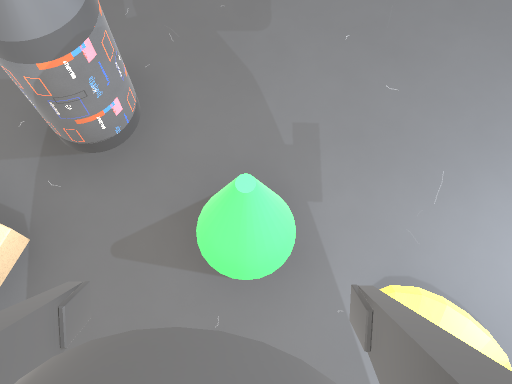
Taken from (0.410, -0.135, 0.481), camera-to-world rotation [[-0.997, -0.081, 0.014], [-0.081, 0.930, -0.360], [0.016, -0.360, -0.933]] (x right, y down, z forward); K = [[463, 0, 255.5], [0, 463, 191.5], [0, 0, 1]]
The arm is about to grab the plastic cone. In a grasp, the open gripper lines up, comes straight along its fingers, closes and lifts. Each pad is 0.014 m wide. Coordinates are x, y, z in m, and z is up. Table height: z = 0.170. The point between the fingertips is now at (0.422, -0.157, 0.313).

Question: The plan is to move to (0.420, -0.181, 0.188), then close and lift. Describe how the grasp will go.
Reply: The fingers miss it, and close on air.

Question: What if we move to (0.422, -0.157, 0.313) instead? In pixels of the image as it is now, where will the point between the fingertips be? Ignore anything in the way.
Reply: (220, 301)

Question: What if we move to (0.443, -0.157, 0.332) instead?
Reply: (152, 287)

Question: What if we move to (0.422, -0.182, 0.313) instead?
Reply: (228, 234)
